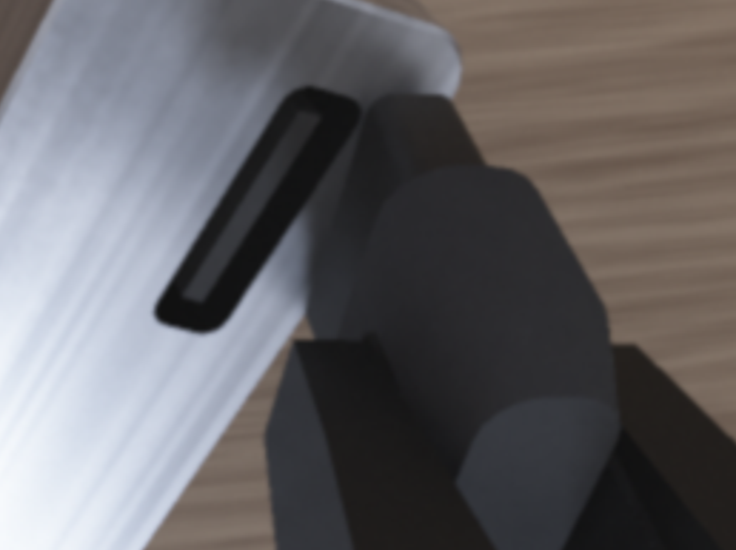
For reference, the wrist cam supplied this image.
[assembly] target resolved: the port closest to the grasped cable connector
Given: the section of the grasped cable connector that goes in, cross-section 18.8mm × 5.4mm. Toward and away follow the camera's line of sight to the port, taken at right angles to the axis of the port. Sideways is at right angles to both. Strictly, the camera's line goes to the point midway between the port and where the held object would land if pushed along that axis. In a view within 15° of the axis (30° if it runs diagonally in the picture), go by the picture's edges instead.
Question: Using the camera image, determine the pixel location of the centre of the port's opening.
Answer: [253, 216]
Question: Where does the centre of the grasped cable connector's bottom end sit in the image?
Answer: [374, 214]
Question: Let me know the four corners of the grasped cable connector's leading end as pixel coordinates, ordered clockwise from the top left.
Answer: [371, 90], [459, 91], [377, 323], [299, 322]
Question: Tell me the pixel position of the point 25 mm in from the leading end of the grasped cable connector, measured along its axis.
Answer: [499, 492]
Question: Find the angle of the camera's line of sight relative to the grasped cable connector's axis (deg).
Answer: 41°
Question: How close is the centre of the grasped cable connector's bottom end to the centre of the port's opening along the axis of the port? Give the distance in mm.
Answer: 1 mm
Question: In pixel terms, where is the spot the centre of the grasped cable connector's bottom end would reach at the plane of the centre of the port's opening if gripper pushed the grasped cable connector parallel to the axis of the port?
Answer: [368, 205]
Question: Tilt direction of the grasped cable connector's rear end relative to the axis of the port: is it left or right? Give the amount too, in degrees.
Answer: Left, 8°
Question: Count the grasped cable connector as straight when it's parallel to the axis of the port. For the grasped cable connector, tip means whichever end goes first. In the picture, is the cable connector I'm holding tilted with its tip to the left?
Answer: No
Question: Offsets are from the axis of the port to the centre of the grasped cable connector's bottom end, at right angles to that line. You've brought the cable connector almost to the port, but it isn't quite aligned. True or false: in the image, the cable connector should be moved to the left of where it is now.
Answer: True
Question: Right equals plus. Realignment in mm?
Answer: -6 mm
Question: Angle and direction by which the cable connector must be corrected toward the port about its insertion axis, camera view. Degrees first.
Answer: 20° clockwise
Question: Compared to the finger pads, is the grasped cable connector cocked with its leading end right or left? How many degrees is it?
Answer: 0°
